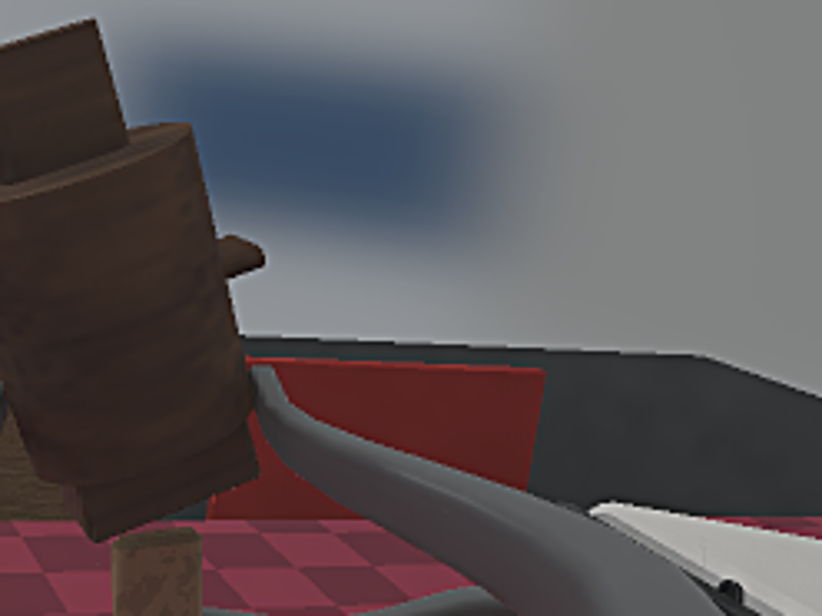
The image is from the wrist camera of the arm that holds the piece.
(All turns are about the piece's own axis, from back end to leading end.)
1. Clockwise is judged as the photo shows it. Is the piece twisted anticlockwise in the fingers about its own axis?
Yes
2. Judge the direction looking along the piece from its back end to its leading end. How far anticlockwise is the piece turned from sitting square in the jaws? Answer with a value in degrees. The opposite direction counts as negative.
18
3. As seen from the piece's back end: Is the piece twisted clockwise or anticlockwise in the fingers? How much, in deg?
Anticlockwise, 18 degrees
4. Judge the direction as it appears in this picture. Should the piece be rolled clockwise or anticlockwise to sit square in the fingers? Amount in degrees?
Clockwise, 18 degrees
